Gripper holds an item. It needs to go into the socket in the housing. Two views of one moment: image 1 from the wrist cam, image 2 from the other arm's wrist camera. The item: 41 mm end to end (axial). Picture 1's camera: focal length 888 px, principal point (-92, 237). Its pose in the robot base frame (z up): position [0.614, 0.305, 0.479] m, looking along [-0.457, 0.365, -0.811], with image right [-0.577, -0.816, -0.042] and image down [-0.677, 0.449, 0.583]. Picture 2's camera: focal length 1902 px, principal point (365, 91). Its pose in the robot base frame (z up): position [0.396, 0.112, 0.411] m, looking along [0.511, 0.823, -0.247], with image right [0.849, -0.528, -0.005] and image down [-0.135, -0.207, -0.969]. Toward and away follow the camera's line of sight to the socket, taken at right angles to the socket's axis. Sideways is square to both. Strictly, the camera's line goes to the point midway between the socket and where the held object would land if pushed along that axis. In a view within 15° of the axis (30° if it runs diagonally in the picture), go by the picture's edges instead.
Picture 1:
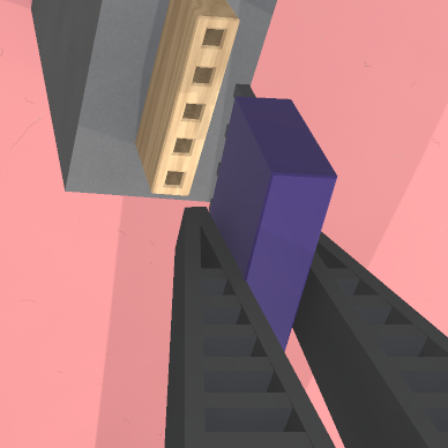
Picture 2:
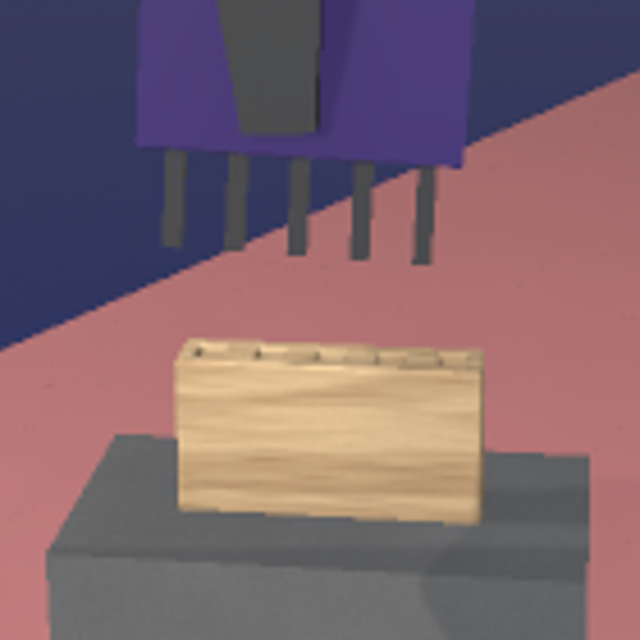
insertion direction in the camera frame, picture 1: [0.04, -0.58, 0.81]
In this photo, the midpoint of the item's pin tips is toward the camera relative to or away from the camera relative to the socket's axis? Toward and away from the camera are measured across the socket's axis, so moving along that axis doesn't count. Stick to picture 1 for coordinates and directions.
away
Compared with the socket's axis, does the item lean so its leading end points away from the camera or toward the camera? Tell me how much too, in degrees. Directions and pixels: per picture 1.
away, 5 deg
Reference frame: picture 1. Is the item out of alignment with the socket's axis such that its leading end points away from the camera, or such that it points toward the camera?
away
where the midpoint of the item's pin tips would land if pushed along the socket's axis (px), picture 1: (205, 129)
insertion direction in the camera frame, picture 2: [0.01, 0.97, 0.25]
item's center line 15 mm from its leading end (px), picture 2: (302, 139)
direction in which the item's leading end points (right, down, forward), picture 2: [-0.06, 0.98, 0.18]
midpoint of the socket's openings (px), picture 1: (192, 112)
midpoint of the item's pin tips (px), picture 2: (297, 253)
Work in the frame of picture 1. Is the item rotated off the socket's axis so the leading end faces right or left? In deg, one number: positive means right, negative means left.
2
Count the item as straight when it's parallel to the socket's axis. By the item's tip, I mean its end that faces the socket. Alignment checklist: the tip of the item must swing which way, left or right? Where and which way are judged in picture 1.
left
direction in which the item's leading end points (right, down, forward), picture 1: [0.12, -0.53, 0.84]
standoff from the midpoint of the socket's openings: 15.1 mm
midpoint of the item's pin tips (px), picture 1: (223, 168)
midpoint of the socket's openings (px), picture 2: (330, 355)
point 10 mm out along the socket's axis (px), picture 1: (204, 136)
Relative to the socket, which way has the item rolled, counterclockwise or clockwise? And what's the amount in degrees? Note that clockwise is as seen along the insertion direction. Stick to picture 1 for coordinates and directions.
counterclockwise, 3 deg
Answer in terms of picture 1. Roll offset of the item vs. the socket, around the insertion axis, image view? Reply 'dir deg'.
ccw 3
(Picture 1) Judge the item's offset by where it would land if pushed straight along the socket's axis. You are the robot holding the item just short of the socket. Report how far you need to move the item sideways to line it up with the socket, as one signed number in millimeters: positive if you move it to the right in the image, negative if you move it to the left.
-0.8 mm
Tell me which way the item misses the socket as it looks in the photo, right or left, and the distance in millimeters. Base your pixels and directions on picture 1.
Right, 0.8 millimeters
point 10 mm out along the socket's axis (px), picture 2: (329, 283)
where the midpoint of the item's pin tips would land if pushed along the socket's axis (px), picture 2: (298, 364)
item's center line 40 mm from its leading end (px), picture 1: (270, 290)
